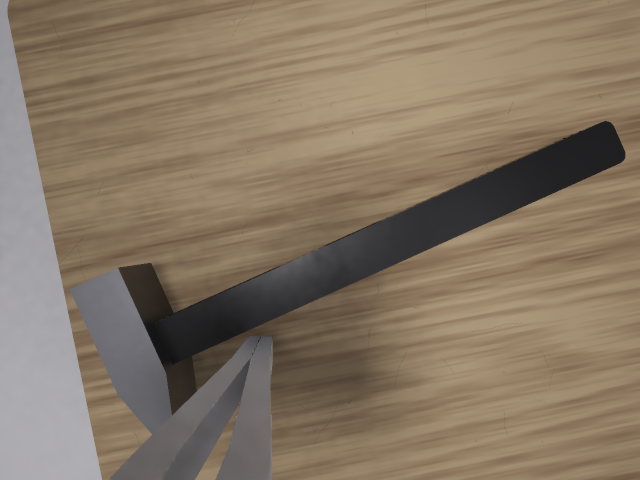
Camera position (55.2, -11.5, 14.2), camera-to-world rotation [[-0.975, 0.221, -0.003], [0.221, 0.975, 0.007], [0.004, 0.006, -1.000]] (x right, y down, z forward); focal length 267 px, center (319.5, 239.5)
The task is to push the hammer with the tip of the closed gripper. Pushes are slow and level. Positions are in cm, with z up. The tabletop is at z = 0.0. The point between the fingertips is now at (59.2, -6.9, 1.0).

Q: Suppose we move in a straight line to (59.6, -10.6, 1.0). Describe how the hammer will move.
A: It slides, and turns counterclockwise by about 30° (seen from above).

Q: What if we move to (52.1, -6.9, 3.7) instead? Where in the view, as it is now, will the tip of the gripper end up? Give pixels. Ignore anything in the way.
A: (423, 335)
